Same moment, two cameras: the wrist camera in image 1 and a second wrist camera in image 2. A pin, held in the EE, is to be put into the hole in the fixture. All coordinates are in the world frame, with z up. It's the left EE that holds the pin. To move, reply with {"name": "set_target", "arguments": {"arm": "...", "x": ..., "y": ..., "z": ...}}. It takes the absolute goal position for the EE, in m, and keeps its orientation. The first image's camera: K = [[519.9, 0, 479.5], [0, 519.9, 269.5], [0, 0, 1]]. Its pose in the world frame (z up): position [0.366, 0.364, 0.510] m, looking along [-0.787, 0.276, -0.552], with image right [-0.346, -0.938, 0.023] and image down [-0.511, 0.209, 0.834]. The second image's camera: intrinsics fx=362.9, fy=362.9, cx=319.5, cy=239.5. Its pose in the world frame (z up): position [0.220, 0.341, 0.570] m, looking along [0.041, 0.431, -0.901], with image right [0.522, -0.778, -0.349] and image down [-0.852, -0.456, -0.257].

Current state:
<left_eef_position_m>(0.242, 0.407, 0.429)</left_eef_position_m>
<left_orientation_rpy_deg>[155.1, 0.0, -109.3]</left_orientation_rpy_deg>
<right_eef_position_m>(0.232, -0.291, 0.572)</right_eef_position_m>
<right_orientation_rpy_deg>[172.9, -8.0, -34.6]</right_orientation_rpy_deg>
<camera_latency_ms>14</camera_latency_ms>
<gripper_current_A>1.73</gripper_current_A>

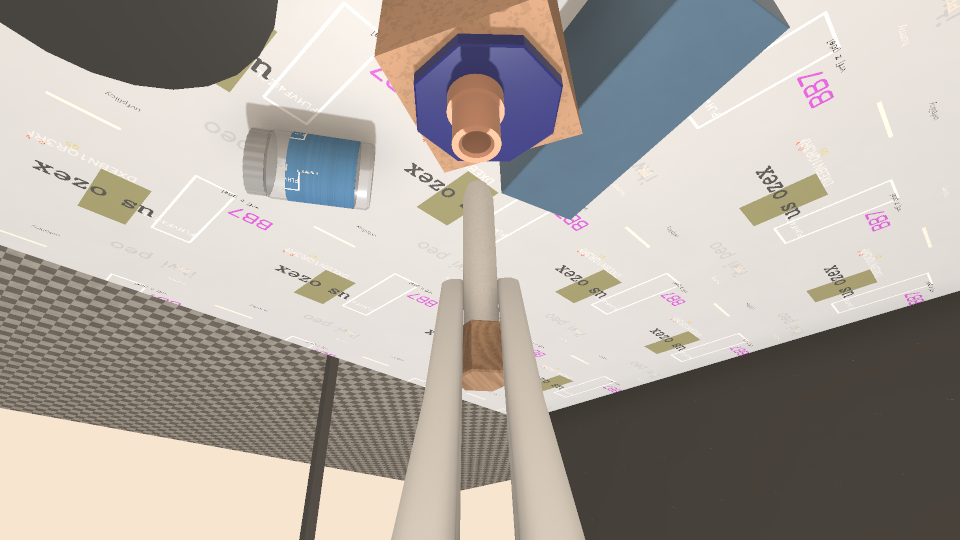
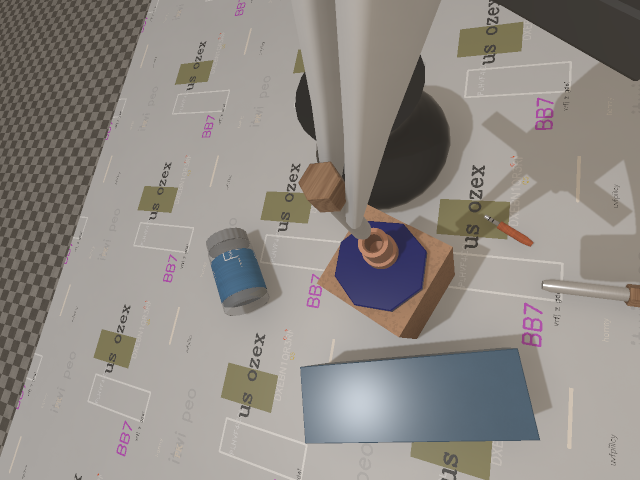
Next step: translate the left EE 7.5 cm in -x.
{"name": "set_target", "arguments": {"arm": "left", "x": 0.167, "y": 0.407, "z": 0.429}}
